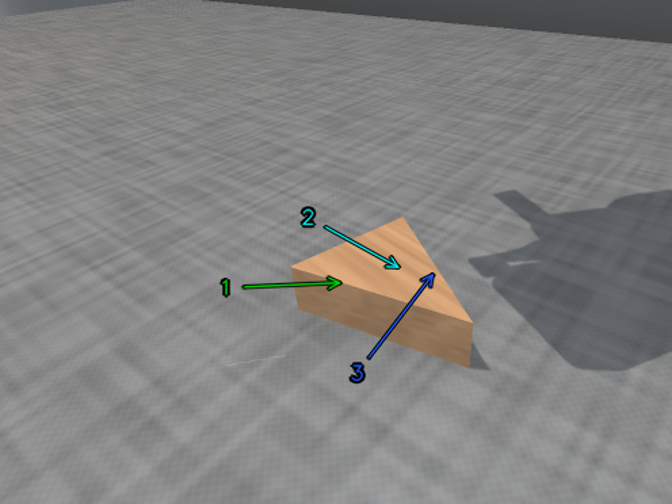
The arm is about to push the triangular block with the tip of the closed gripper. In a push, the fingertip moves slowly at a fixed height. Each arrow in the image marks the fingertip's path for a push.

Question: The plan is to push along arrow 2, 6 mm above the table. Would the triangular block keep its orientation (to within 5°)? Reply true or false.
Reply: false
